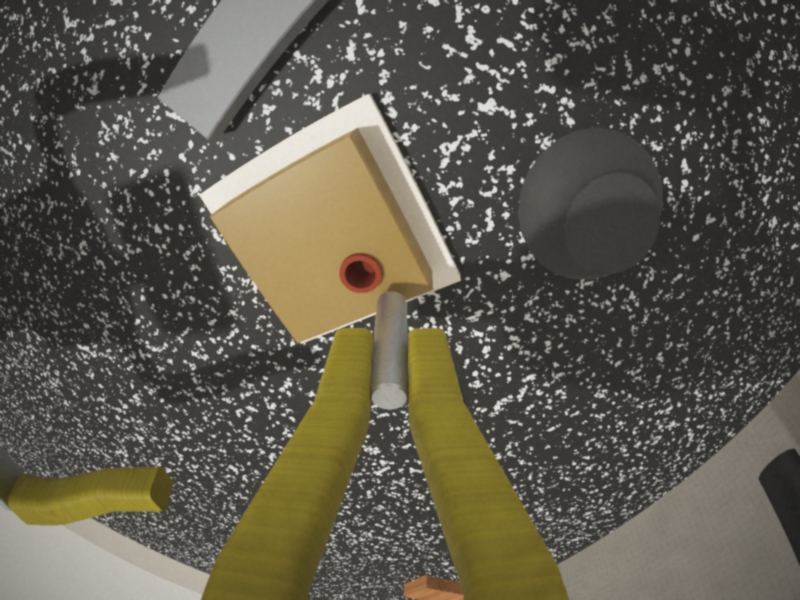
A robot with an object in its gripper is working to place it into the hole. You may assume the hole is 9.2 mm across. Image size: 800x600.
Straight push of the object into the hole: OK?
No. Tilt the object's tail end 3° left and 3° toward the camera, pivoting on its tip. Shift the object 10.7 mm left and 6.1 mm toward the camera. Then push it straight in.
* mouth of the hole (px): (360, 274)
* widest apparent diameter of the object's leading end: 26 px
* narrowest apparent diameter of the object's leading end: 21 px
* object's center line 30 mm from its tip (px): (389, 375)
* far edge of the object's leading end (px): (389, 313)
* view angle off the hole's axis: 29°
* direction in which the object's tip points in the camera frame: [0.00, -0.57, 0.82]
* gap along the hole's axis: 2.1 mm
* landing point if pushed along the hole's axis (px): (392, 299)
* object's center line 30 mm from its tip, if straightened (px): (384, 369)
